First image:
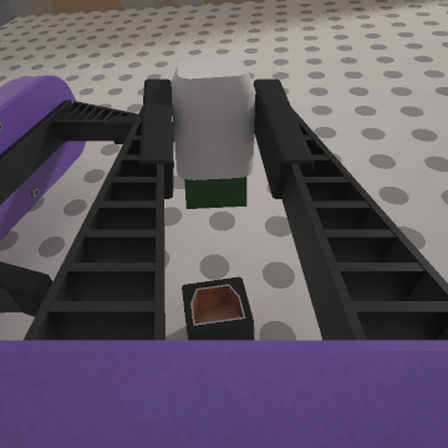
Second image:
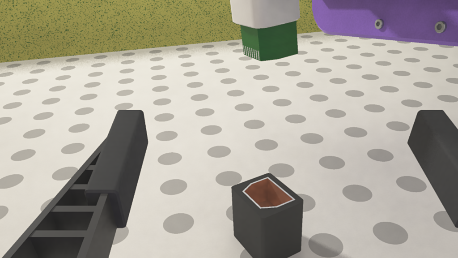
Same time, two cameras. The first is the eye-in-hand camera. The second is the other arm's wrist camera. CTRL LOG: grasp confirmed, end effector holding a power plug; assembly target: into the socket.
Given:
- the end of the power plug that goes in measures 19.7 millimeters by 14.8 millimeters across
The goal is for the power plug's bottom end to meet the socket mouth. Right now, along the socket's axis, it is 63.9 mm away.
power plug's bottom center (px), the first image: [214, 194]
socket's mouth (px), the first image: [215, 303]
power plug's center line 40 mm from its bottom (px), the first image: [211, 86]
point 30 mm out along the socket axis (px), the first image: [210, 255]
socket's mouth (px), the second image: [266, 193]
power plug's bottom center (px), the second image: [268, 53]
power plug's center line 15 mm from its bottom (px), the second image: [264, 15]
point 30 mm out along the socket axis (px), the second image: [266, 135]
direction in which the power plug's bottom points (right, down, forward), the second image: [0.13, 0.89, 0.43]
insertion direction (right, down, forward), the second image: [0.04, 0.89, 0.46]
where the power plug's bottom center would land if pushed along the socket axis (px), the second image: [268, 187]
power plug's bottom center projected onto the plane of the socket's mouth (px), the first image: [225, 310]

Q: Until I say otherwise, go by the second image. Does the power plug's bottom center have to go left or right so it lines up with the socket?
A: left

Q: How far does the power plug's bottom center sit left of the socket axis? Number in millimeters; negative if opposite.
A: -1.0

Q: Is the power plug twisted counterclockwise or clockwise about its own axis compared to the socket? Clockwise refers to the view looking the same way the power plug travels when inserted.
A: clockwise

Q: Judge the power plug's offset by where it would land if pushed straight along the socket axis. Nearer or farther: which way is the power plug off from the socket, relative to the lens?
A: Farther

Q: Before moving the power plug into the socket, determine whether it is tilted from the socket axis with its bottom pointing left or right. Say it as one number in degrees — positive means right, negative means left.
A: 5

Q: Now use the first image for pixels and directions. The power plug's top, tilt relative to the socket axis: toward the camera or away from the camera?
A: away

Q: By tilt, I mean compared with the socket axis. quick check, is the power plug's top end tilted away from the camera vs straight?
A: yes
